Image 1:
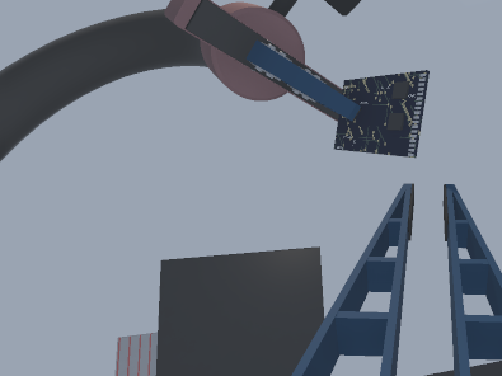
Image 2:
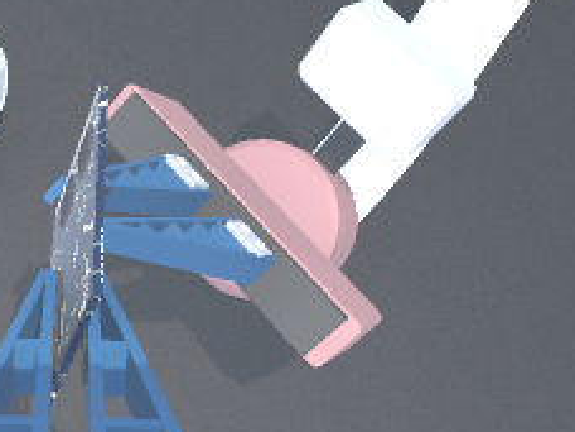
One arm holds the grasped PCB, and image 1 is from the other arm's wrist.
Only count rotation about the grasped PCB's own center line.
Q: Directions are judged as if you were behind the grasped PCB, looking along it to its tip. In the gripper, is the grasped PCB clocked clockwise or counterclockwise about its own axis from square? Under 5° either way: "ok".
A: clockwise

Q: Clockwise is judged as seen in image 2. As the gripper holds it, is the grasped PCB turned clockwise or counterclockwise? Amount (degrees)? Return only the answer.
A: clockwise, 15°
